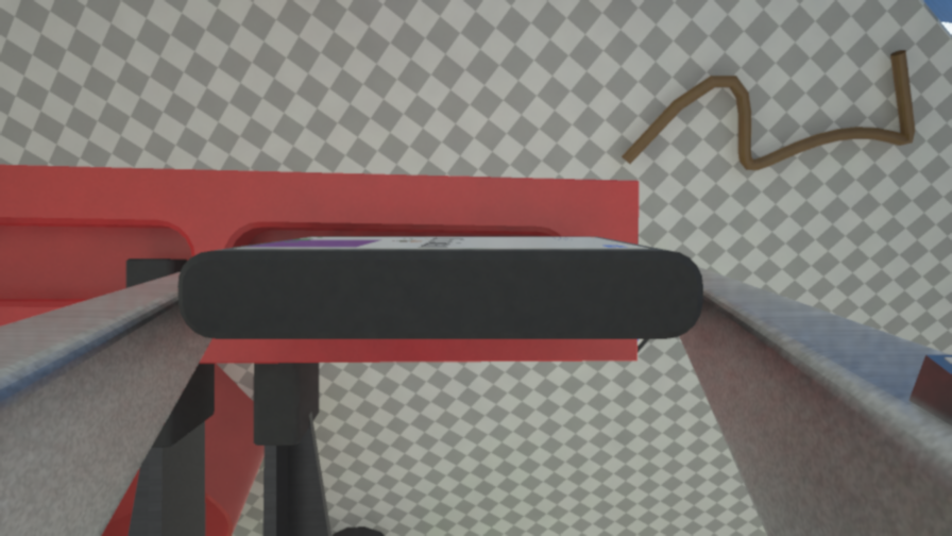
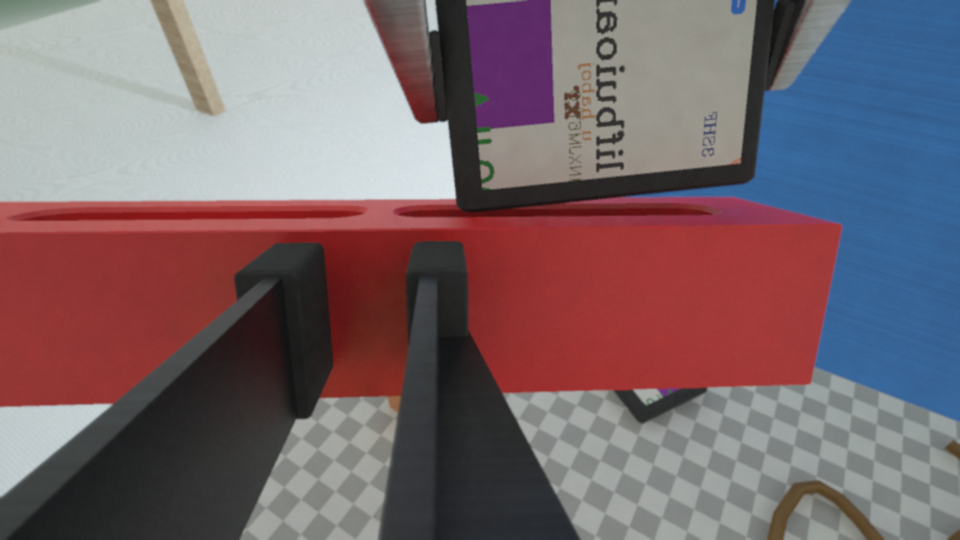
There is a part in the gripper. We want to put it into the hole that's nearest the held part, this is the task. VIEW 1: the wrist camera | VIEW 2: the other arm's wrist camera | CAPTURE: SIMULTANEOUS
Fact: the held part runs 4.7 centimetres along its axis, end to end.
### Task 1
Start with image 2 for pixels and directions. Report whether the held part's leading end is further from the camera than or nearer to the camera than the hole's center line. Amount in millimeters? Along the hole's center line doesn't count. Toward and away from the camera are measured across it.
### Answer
Further, 3.3 mm
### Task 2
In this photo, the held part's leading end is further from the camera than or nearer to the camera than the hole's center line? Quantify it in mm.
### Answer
Further, 3.3 mm
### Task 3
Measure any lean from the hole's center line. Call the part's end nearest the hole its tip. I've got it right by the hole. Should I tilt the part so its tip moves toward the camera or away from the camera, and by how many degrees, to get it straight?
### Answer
Tip toward the camera, 7°
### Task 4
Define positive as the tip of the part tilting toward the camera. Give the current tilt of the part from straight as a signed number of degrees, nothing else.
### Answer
-7
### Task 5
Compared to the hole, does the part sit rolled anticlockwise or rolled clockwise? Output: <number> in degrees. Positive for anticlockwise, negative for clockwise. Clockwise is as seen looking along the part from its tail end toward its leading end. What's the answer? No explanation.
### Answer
1
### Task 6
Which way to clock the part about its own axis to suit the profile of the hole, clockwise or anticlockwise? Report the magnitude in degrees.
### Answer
Clockwise, 1 deg
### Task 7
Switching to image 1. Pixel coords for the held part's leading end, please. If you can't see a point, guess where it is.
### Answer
(454,263)
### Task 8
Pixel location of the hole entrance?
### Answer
(402,266)
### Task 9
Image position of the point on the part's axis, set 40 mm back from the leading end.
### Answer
(443,289)
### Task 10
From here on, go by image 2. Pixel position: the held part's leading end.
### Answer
(604,193)
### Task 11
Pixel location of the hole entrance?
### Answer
(556,209)
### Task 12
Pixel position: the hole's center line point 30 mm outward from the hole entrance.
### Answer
(563,67)
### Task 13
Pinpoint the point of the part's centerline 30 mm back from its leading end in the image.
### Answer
(604,49)
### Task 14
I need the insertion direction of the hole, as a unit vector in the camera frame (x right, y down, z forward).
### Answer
[0.00, 0.96, 0.28]
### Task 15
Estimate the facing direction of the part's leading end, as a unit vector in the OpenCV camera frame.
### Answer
[0.09, 0.92, 0.37]
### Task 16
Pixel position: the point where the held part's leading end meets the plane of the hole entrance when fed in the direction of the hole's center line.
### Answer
(603,208)
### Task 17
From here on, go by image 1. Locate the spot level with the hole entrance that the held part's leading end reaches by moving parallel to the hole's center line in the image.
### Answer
(453,264)
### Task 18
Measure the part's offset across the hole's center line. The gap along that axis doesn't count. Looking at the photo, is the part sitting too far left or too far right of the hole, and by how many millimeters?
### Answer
Too far right, 10.8 mm
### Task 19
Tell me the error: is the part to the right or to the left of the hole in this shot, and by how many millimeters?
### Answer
To the right, 10.8 millimeters
